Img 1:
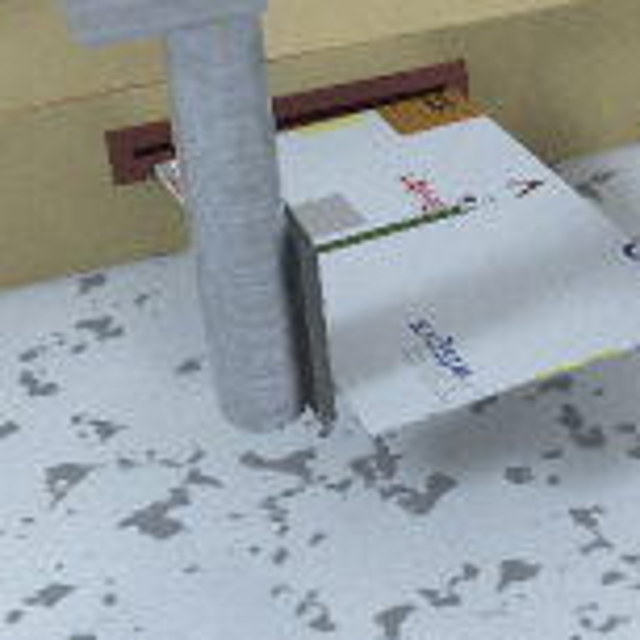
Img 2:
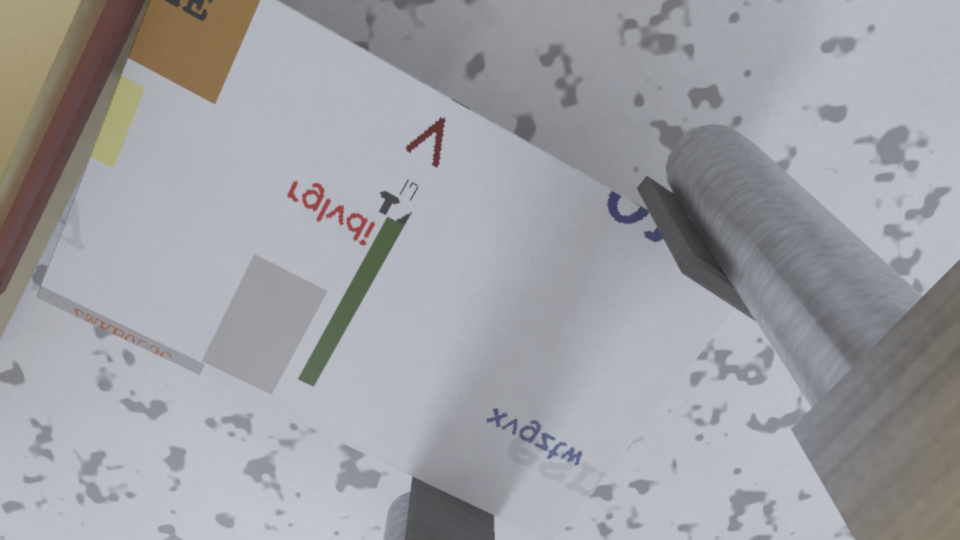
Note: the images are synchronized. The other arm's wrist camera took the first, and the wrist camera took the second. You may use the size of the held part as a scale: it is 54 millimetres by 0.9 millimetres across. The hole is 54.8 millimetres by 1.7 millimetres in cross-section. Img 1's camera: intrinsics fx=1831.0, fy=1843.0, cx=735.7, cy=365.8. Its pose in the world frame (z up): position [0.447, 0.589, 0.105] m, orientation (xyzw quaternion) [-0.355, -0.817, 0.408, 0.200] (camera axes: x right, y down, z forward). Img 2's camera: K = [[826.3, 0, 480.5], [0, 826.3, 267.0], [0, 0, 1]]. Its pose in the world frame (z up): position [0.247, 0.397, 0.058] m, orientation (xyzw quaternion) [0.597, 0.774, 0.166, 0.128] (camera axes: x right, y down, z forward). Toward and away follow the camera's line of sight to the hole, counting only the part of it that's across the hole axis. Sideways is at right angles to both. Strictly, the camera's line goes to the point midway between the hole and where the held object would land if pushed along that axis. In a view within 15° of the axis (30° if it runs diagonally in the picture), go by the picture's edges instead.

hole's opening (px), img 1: x=296, y=122
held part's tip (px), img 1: x=310, y=127
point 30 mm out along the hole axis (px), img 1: x=356, y=205
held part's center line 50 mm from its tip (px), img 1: x=440, y=257
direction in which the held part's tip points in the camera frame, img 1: [-0.55, -0.48, 0.68]
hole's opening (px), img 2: x=72, y=128
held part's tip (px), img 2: x=98, y=134
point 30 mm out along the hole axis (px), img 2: x=276, y=246
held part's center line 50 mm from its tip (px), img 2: x=435, y=308
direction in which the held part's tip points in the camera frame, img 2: [-0.87, -0.46, -0.17]
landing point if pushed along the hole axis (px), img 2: x=75, y=120
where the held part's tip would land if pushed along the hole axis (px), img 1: x=304, y=119

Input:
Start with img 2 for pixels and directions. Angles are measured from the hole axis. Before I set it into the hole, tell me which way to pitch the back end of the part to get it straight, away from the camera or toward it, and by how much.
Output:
Away from the camera by 4°

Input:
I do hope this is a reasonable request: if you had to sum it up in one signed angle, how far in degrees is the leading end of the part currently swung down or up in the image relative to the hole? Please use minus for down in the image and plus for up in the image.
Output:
-3°

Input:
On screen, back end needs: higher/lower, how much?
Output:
Lower, 3°

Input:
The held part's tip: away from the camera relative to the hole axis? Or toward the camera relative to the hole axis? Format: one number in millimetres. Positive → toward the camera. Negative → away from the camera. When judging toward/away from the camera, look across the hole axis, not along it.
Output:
+1
